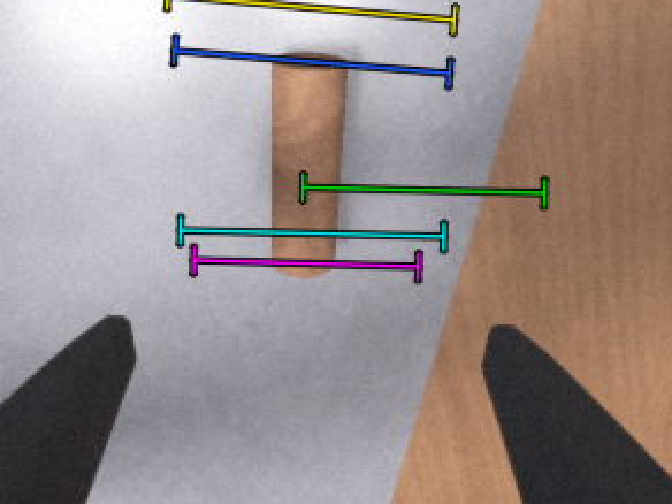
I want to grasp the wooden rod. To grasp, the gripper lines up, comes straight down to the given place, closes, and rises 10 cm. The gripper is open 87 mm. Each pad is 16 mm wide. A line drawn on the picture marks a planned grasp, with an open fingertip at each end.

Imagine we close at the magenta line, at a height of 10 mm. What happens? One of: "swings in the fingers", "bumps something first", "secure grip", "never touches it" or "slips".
secure grip
